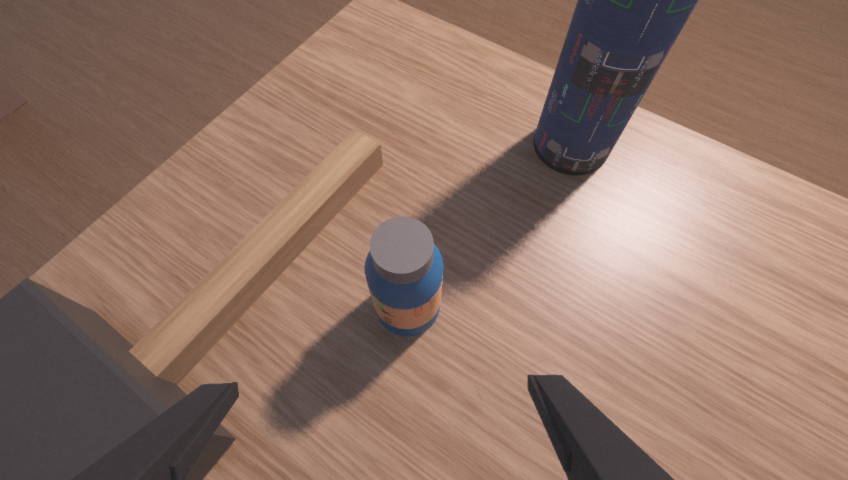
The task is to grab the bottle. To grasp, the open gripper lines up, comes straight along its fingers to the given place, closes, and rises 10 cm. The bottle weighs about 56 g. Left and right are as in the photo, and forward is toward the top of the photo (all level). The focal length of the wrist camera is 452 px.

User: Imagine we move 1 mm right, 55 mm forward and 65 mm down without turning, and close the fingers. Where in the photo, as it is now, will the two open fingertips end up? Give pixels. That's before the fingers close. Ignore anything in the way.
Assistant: (318, 284) and (486, 280)

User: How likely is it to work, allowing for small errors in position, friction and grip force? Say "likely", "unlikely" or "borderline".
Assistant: unlikely
